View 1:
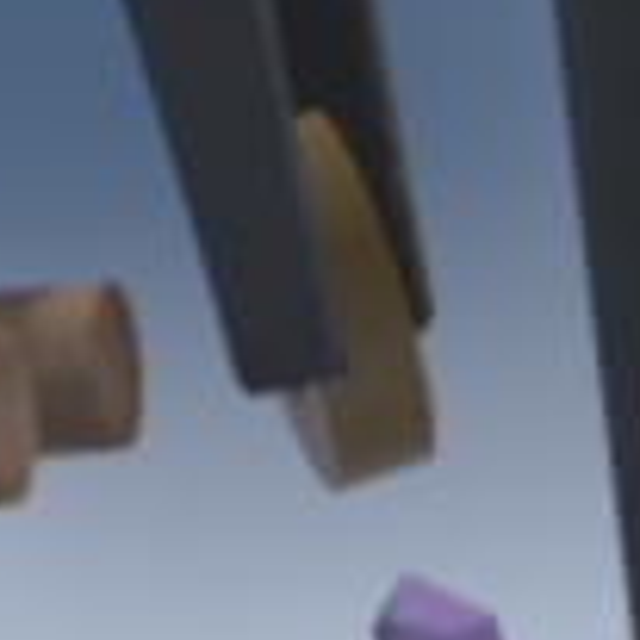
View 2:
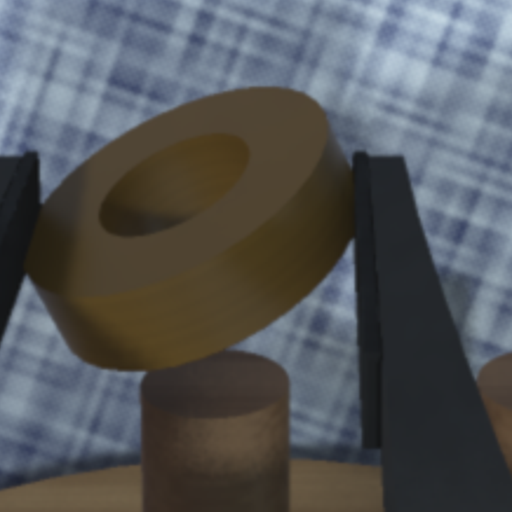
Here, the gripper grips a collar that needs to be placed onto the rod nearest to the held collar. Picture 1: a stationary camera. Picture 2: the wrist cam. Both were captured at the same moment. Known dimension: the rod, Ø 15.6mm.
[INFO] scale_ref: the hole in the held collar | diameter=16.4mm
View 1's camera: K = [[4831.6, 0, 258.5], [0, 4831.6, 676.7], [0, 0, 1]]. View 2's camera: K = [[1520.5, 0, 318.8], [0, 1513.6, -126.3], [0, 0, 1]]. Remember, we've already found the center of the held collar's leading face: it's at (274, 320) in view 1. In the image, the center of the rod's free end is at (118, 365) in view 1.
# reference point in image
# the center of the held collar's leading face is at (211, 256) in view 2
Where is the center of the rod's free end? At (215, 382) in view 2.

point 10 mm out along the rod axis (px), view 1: (225, 355)
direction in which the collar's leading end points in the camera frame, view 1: [-0.94, 0.33, -0.11]
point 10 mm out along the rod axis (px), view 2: (214, 291)
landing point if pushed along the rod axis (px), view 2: (213, 394)
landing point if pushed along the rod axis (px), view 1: (115, 335)

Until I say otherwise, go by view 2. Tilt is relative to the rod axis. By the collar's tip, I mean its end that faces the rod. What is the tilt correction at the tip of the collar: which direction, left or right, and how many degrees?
Left, 23°

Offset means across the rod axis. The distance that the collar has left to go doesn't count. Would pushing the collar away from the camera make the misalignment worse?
No

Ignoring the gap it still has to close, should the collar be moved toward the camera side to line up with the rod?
No

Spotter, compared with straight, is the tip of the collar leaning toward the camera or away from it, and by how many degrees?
Away from the camera, 11°
